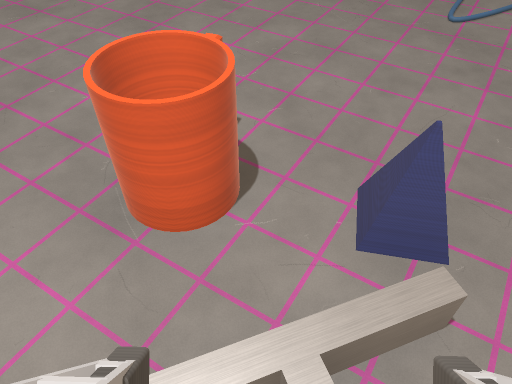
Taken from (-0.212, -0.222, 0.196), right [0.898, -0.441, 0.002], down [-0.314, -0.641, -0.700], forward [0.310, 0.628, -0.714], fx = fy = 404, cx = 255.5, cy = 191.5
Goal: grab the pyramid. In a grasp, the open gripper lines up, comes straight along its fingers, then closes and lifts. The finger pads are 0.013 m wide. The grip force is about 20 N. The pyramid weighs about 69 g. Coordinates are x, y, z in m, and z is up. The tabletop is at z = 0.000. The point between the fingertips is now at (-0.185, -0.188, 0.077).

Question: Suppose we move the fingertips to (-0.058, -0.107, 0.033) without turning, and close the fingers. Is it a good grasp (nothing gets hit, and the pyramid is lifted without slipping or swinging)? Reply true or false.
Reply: true
